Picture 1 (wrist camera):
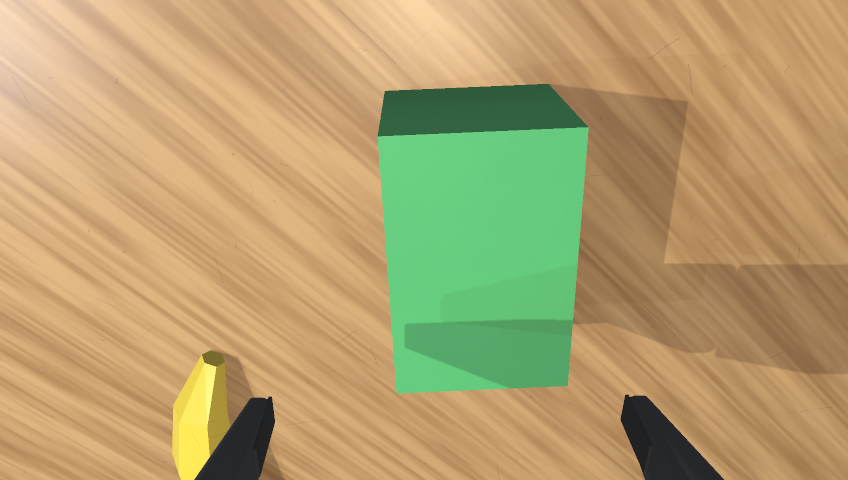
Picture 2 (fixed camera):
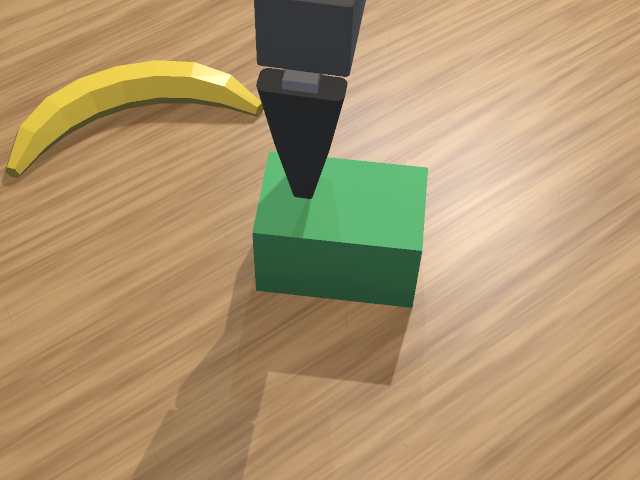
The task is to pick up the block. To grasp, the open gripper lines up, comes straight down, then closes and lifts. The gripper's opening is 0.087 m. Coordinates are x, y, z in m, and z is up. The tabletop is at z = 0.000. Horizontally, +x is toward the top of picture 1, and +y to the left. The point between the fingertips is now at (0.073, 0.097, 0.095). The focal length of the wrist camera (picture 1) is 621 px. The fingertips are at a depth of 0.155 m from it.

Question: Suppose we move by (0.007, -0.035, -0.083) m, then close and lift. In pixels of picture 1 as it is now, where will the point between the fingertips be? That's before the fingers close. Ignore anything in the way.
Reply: (531, 236)

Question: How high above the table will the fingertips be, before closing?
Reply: 0.012 m

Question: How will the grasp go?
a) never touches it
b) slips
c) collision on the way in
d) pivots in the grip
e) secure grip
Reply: c

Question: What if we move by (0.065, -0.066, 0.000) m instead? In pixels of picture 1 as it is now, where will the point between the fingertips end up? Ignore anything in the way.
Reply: (778, 156)

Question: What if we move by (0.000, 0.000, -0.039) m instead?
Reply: (442, 319)

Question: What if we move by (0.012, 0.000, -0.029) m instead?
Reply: (444, 304)

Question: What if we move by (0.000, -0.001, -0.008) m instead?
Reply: (450, 386)
